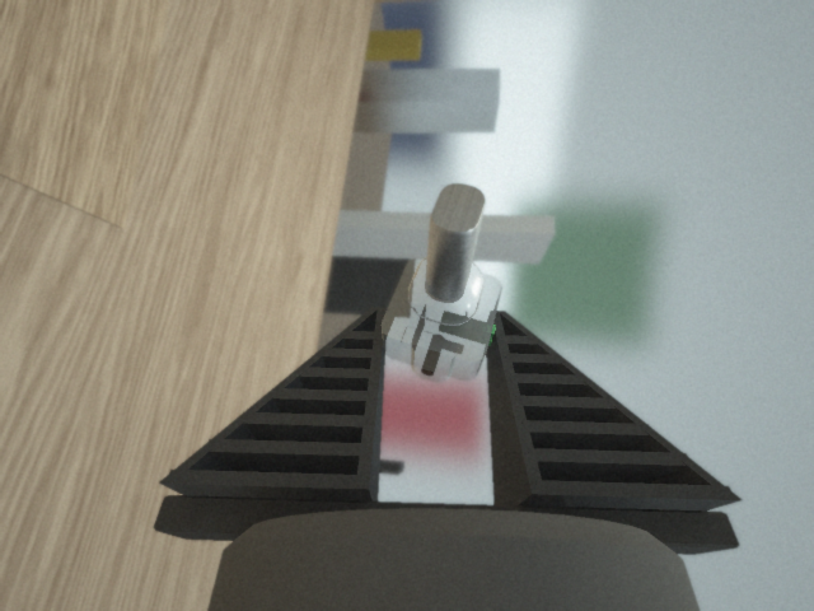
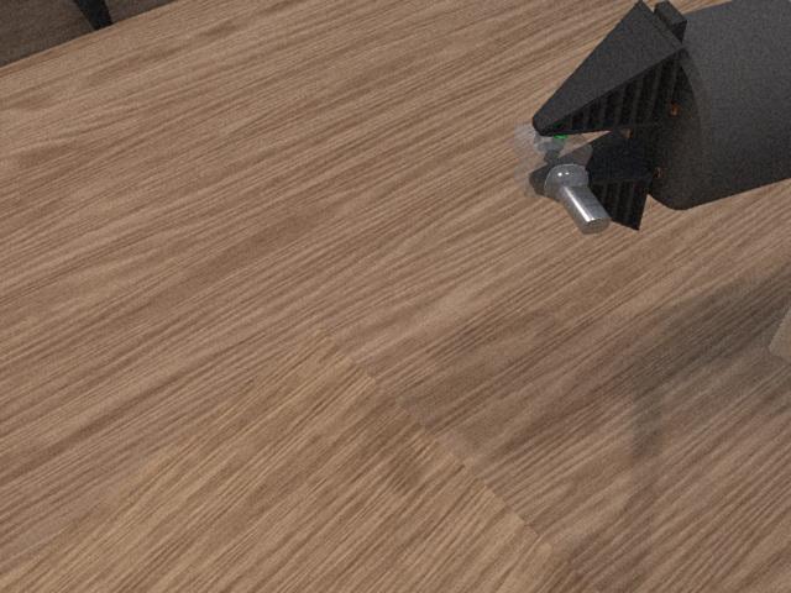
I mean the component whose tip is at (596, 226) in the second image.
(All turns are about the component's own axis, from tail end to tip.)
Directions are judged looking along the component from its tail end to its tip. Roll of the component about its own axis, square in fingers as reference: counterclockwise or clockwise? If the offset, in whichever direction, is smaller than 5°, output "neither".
counterclockwise
